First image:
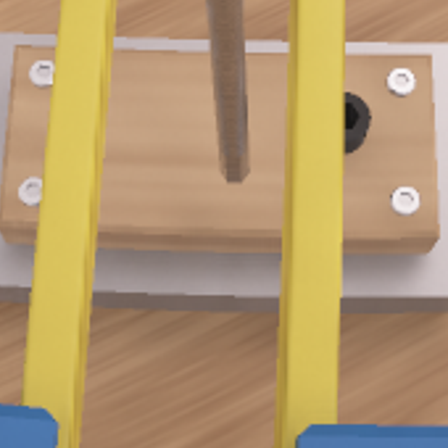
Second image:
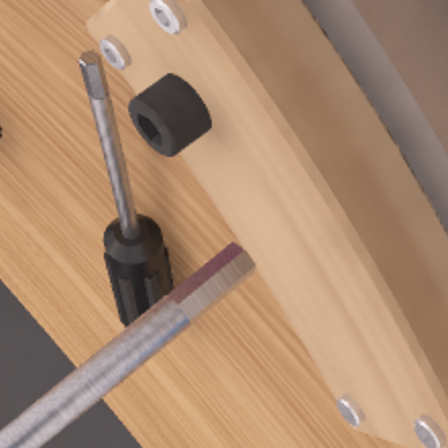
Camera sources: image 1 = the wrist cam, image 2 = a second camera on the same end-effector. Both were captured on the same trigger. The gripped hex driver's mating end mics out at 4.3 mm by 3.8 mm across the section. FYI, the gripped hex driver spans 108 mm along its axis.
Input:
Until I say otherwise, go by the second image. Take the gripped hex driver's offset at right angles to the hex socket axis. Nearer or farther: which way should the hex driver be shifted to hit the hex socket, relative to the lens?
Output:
Farther

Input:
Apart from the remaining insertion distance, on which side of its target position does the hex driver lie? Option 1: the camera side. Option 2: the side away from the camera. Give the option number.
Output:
1

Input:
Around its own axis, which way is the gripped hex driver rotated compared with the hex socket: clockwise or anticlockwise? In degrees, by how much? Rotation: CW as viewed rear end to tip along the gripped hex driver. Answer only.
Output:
Clockwise, 1°

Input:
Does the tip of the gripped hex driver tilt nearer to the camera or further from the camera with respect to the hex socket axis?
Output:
Nearer

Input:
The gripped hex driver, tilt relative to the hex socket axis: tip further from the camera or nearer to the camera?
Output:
Nearer

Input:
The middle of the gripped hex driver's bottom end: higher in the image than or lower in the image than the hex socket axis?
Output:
Lower

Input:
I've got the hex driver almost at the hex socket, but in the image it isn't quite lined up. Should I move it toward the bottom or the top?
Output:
top
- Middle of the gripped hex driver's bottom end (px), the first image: (235, 172)
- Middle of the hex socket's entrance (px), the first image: (344, 116)
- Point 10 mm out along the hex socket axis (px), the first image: (350, 92)
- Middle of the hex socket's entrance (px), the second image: (149, 130)
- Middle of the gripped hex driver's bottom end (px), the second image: (245, 255)
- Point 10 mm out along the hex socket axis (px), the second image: (86, 176)
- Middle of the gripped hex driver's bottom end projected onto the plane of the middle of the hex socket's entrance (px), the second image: (264, 241)
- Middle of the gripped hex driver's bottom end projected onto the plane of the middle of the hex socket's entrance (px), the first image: (234, 178)
